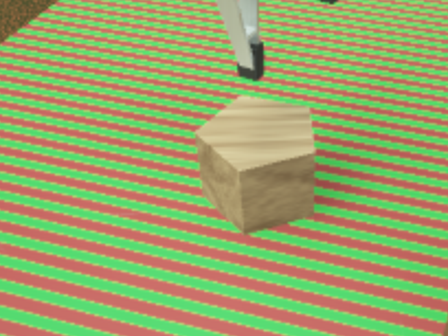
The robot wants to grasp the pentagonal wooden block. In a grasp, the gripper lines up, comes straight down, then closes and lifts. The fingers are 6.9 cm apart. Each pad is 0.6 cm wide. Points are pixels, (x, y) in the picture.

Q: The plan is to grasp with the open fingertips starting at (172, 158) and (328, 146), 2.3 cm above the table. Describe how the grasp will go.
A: It's held firmly, and lifts cleanly.
